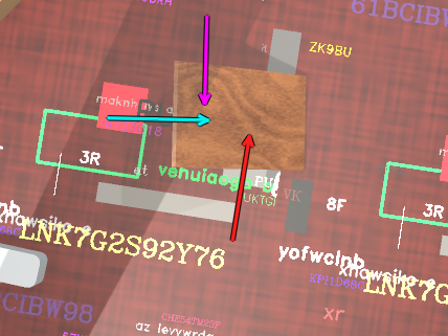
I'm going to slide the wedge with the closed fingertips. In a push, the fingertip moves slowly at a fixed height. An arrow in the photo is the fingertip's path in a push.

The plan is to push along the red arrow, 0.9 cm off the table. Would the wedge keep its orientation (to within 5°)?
No
